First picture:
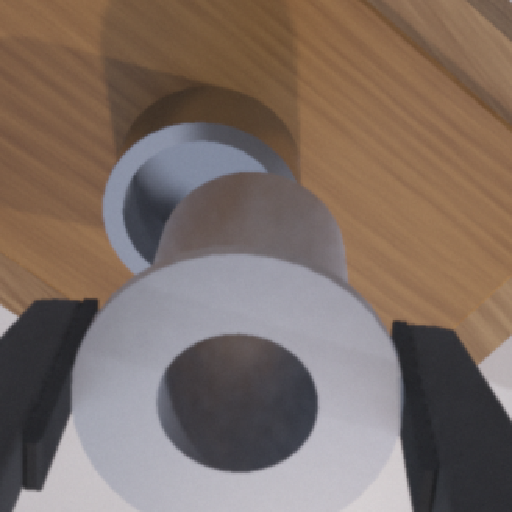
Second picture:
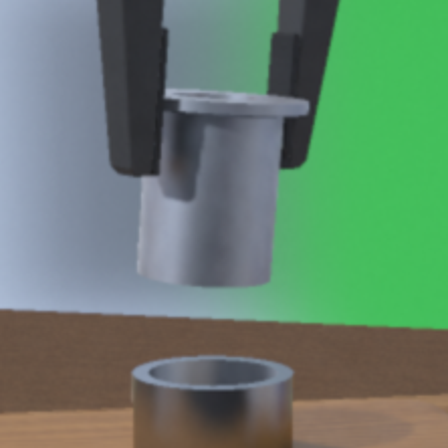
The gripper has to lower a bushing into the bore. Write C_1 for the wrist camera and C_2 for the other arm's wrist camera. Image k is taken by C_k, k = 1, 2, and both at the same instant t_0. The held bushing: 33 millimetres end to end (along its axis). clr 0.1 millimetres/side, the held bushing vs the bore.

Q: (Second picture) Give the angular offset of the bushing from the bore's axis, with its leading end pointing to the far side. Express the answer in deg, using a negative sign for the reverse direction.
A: 2
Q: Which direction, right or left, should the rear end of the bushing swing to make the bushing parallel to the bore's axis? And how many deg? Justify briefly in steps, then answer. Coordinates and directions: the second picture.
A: Leading end at (203, 274)
30 mm back along its center line: (215, 111)
If it were straight, that would be at (203, 111)
The difference has a component of 11.7 px right
At about 5.53 px/mm, that's 11.7 / 5.53 = 2.1 mm
Its rear end leans asin(2.1 / 30) = 4° that way, so its leading end points left
Final answer: Left, 4°
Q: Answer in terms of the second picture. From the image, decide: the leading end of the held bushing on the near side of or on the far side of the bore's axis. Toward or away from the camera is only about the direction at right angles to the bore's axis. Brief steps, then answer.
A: The second picture: leading end at (203, 274), bore at (212, 372)
The first picture: leading end at (252, 257), bore at (203, 214)
Let g be the gap along the axis, d the offset away from the second picture's camera, and s the offset to the right in the second picture
s ≈ -1.7 mm
In the second picture it looks 18.0 mm out along the axis: 0.98 g + 0.21 d = 18.0
In the first picture it looks 7.3 mm across the axis (right is positive): -0.67 d - 0.75 s = 7.3
Solving: g = 20.3 mm, d = -9.0 mm
Final answer: Near side
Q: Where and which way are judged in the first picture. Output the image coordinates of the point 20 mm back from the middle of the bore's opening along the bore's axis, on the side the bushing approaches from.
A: (192, 285)
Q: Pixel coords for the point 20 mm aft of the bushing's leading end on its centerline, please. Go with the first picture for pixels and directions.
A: (244, 337)
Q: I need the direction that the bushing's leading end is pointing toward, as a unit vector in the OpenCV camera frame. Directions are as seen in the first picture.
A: [0.00, -0.31, 0.95]
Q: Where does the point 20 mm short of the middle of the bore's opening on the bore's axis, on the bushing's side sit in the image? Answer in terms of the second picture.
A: (212, 269)
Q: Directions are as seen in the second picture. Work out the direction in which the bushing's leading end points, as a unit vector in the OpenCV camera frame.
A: [-0.06, 0.98, 0.21]
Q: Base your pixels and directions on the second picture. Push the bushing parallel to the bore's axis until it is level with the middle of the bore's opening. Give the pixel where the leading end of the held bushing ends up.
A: (203, 382)
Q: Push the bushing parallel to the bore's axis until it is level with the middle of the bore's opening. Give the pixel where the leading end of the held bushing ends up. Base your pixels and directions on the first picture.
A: (255, 189)
